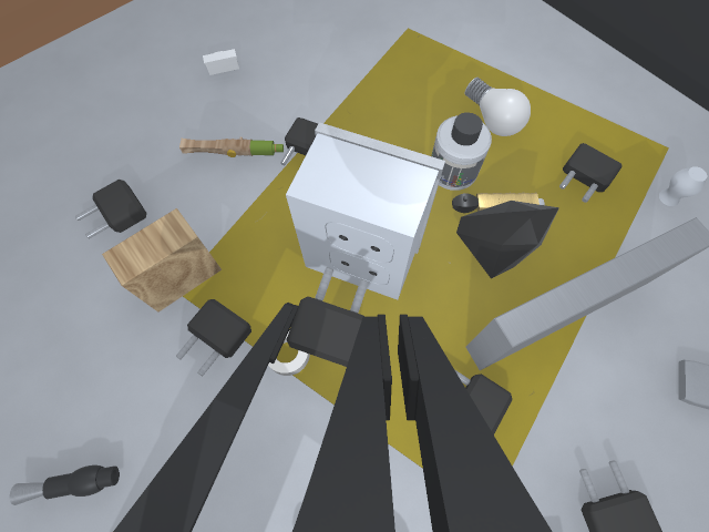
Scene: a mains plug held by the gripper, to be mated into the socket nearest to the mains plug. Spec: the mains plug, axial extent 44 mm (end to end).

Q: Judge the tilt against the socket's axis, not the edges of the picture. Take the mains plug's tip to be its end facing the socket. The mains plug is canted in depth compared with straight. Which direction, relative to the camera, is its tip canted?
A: Toward the camera

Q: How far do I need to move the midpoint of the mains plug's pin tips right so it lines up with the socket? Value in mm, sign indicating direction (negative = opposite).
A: -0.7

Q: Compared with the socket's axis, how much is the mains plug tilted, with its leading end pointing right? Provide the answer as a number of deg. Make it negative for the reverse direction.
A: -4

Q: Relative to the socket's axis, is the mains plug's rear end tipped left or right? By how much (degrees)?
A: Right, 4 degrees

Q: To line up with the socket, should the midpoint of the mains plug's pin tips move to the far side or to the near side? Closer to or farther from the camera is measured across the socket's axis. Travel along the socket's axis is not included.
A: Far side

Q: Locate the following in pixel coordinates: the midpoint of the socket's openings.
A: [359, 243]

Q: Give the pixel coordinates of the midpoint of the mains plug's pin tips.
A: [347, 274]

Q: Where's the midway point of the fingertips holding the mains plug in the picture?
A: [331, 323]

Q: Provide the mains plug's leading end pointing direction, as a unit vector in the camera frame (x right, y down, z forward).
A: [0.32, -0.93, 0.16]

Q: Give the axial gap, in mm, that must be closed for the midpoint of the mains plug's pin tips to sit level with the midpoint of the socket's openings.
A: 23.7 mm

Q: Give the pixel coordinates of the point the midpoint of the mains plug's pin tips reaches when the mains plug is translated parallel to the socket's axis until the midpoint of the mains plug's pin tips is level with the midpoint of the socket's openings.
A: [363, 236]
